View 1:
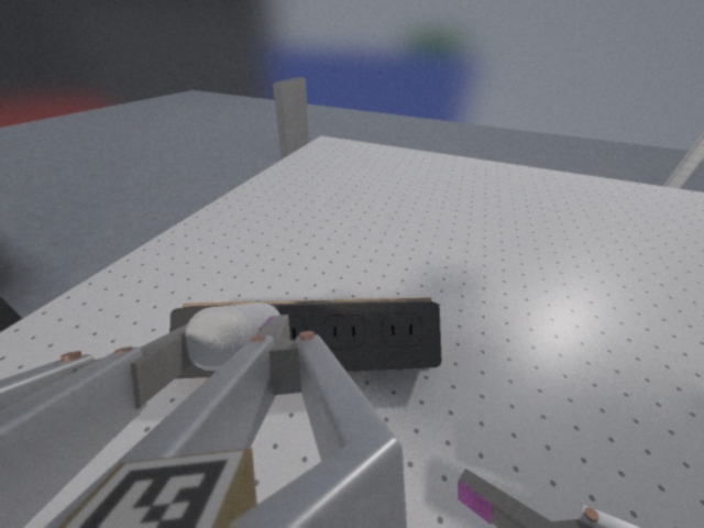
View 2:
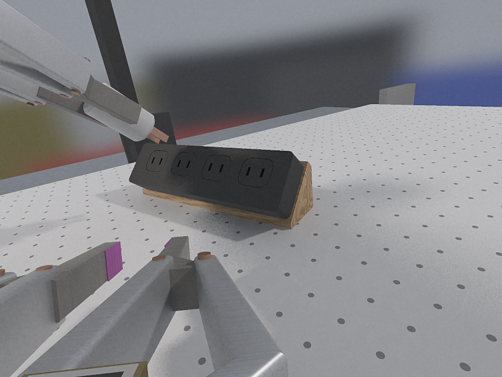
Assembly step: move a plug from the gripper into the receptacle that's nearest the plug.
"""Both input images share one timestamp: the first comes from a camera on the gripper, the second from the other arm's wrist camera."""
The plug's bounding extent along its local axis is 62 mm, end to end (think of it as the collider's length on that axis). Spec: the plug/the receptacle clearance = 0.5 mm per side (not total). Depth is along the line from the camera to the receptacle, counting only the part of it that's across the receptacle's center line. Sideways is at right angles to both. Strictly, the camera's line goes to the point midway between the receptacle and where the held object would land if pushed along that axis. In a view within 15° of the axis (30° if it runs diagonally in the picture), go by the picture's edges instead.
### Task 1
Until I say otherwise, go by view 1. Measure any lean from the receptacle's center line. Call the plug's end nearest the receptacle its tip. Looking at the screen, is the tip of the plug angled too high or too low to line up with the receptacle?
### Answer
Too low
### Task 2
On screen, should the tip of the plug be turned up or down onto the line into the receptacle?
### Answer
up
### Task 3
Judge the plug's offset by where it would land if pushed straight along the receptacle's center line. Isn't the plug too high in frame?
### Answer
Yes
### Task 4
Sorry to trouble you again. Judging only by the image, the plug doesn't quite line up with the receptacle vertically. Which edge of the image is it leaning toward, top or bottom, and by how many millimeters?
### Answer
Top, 10.3 mm
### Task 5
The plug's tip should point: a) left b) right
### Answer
a
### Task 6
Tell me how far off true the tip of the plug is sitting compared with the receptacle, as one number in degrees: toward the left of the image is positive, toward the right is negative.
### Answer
-8°
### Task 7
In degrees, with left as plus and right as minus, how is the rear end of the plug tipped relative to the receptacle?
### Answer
+8°
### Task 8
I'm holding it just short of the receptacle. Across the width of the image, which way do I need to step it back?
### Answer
To the right.
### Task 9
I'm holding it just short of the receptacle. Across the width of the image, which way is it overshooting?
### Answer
To the left.
